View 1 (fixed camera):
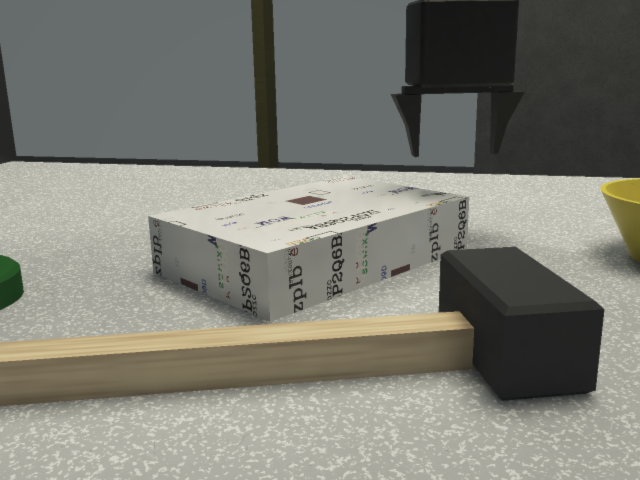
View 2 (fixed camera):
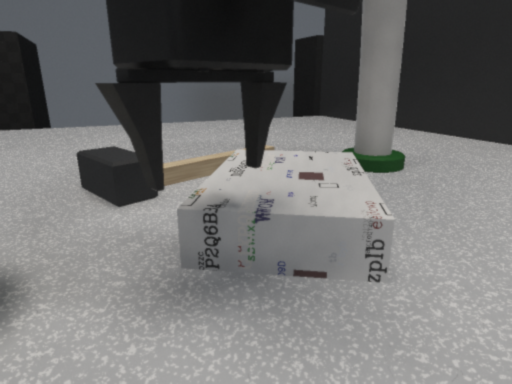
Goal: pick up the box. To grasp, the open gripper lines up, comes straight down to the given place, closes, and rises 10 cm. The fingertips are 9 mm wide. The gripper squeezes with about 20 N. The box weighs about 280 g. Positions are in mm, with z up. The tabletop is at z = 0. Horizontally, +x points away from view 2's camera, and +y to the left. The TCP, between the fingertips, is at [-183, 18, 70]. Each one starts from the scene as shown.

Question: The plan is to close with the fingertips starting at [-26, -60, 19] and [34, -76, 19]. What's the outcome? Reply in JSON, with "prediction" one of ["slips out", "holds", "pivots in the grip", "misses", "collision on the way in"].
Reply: {"prediction": "collision on the way in"}

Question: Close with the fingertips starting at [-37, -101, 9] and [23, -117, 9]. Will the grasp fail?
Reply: Yes

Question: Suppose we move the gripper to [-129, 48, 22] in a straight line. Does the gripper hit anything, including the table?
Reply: Yes

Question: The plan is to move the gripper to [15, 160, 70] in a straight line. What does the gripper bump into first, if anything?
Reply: Nothing

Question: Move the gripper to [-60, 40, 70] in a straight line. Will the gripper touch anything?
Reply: No.
